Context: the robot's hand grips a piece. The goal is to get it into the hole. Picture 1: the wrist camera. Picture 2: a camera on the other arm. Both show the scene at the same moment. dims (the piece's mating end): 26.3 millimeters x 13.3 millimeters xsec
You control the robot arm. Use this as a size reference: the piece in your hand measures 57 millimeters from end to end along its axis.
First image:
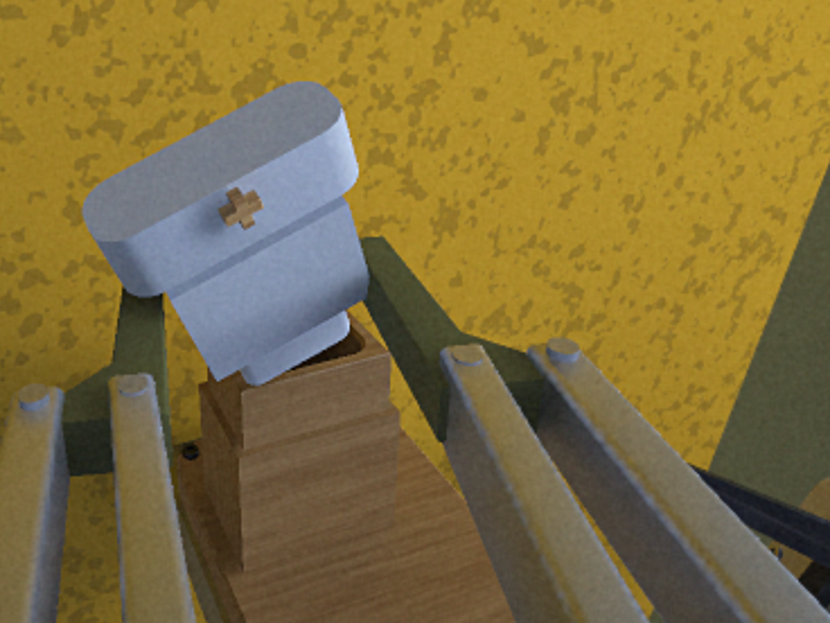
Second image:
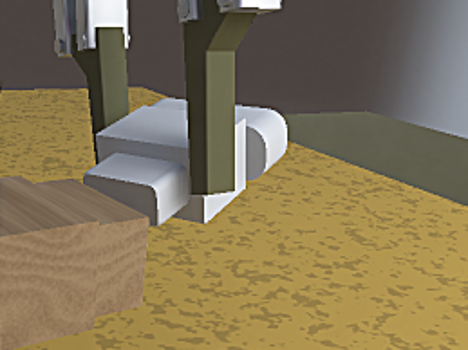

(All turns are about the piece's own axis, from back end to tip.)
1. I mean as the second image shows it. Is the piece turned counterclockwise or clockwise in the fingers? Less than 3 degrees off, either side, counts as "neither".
Clockwise
